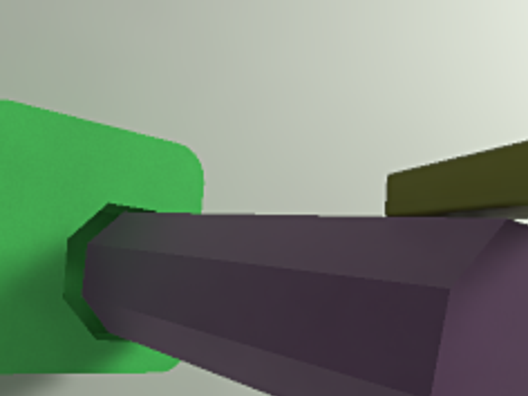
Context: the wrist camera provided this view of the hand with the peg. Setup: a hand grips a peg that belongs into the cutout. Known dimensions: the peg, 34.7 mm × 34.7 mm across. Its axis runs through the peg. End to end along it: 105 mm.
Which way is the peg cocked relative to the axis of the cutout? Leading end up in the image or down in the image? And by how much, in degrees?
up, 4 degrees
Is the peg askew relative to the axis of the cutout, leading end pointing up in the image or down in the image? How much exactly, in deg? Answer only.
up, 4 degrees
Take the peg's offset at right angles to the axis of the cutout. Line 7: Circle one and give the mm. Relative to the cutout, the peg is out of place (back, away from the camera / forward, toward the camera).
Back, away from the camera, 3.0 mm
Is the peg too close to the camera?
No.
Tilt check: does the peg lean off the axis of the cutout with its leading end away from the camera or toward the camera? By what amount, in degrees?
away, 1 degree
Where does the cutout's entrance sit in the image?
(126, 274)
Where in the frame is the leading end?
(137, 275)
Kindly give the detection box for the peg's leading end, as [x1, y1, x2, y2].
[82, 213, 188, 334]
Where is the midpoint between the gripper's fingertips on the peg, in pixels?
(396, 331)
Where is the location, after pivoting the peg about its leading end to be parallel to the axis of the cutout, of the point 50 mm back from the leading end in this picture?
(255, 283)
